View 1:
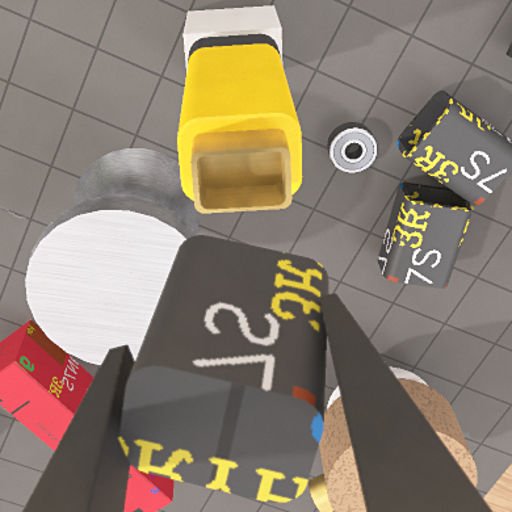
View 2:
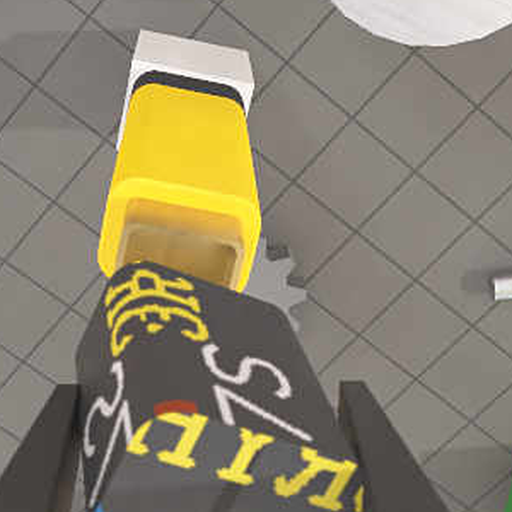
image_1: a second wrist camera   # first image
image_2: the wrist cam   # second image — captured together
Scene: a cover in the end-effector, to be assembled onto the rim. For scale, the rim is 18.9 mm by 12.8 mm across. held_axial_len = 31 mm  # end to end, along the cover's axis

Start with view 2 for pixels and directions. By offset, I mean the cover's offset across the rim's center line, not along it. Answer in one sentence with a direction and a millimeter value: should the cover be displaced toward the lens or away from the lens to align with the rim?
It should be displaced 5.2 mm away from the lens.

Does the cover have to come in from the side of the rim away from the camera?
No

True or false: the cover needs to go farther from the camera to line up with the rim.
True

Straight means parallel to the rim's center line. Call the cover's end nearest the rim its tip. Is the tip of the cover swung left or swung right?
It's swung left.

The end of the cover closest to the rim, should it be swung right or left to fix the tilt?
It should be swung right.

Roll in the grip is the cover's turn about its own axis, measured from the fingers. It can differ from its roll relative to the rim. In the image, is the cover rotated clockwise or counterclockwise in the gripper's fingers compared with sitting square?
clockwise

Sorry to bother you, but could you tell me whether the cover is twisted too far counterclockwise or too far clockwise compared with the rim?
Clockwise

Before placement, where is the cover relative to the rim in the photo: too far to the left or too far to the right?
It's too far to the right.

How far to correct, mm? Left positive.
1.1 mm
